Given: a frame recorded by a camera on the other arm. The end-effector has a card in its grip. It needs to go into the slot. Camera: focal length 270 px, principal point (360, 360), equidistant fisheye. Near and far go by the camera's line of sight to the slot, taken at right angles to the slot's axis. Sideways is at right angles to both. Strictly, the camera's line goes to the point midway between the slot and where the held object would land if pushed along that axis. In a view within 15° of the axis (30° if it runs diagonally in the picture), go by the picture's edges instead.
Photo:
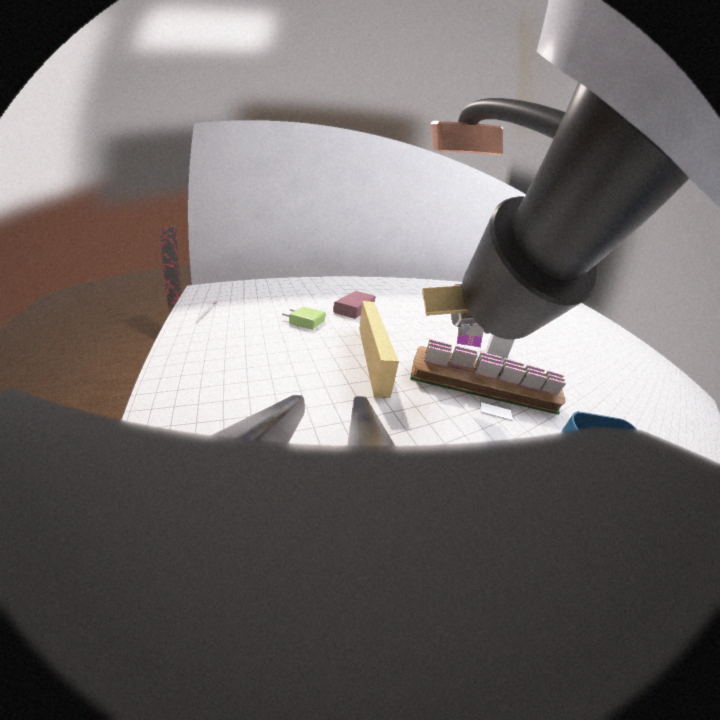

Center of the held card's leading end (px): (468, 345)
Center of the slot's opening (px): (460, 369)
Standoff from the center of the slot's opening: 31.5 mm
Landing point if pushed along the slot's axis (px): (458, 367)
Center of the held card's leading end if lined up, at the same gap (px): (470, 347)
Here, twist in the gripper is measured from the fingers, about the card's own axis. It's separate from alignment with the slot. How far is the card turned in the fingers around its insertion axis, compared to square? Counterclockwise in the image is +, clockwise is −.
-20°
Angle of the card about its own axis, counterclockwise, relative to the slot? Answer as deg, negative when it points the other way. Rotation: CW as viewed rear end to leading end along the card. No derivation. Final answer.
-5
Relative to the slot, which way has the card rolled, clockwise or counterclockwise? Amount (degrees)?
Clockwise, 5°
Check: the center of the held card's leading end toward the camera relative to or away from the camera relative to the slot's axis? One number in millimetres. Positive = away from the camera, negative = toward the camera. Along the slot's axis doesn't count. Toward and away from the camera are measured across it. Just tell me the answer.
0.8
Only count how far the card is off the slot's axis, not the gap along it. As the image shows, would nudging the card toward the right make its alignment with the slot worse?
No
